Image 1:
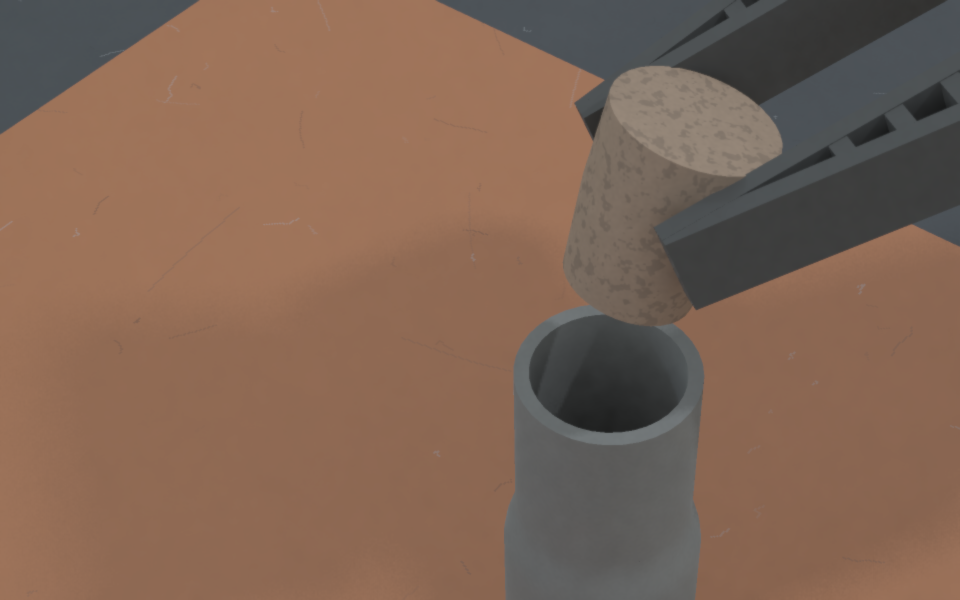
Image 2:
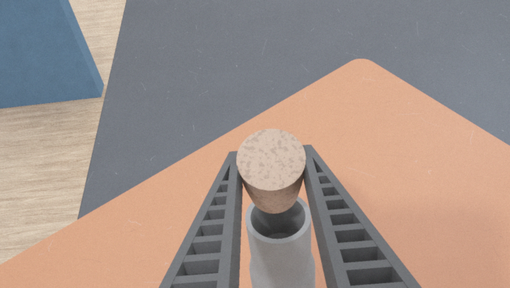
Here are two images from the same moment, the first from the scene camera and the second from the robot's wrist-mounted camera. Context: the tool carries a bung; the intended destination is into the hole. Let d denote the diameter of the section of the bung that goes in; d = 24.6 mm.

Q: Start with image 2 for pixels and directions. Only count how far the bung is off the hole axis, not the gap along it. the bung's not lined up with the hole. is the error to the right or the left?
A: to the left
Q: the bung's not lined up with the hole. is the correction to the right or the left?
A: to the right
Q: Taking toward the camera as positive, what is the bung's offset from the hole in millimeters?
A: 2 mm
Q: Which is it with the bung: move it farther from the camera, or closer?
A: Move it farther from the camera, 2 mm.
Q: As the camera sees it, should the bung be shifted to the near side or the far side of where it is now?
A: the far side
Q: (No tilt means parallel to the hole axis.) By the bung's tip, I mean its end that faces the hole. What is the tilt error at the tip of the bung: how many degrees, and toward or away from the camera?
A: 18° away from the camera
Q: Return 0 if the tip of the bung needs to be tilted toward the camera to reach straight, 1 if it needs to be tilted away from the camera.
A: 0
